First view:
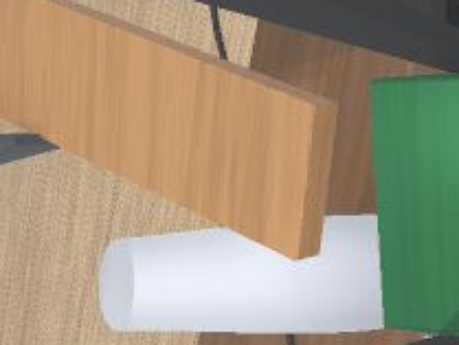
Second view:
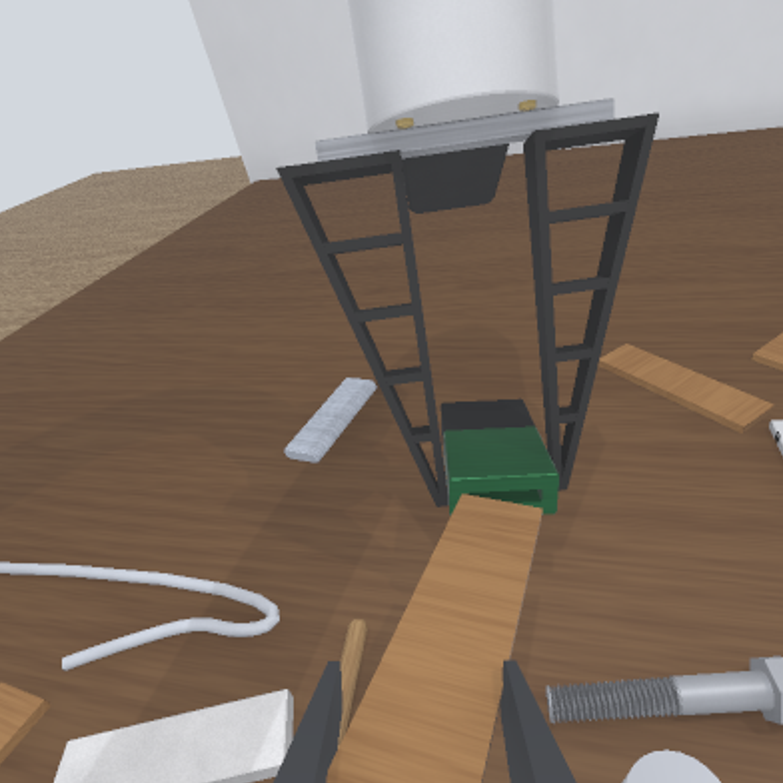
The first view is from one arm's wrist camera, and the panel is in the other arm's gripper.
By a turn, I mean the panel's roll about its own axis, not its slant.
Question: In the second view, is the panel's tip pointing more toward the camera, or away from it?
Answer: Away
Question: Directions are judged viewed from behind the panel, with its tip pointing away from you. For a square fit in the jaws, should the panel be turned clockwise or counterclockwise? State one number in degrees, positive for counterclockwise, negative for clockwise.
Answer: 0
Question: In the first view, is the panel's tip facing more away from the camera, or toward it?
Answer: Toward
